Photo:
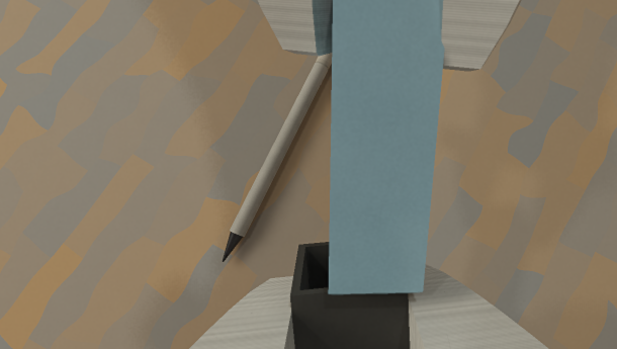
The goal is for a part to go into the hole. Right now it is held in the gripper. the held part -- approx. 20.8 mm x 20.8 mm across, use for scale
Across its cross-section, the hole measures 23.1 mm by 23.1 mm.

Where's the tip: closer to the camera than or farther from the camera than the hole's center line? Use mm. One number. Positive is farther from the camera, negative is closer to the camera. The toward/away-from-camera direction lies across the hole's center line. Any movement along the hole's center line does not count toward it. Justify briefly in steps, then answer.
Tip at (372, 268), hole at (347, 262)
Gap along the axis ≈ 2.0 mm
Pushed straight in, it lands at (373, 276)
Its miss has a component of 16.3 px closer to the camera
Scale that way ≈ 1.95 px/mm
Offset = 16.3 / 1.95 = 8.4 mm
Answer: -8.4
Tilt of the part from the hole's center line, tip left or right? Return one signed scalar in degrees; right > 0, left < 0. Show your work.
Tip at (372, 268)
50 mm back along its center line: (383, 61)
If it were straight, that would be at (361, 59)
The difference has a component of 19.9 px right
At about 4.68 px/mm, that's 19.9 / 4.68 = 4.3 mm
Its tail end leans asin(4.3 / 50) = 5° that way, so its tip points left
Answer: -5
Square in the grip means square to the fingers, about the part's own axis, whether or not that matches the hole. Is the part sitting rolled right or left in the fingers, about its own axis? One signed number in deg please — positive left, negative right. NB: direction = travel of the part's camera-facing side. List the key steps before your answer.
Across its tip, its midline runs from (333, 269) to (411, 268)
Square in the fingers, that would run from (336, 260) to (411, 277)
So it's rolled about 23° right
Answer: -23
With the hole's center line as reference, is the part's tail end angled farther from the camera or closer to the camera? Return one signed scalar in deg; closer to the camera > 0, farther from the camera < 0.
6
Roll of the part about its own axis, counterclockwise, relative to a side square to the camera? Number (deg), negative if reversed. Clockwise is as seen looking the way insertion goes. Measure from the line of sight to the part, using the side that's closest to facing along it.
5
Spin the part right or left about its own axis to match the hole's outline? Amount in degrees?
1° right
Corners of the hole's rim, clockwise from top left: (305, 246), (387, 239), (398, 280), (299, 290)
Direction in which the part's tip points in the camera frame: [-0.06, 0.95, 0.30]
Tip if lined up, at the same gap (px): (347, 255)
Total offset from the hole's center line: 10.3 mm
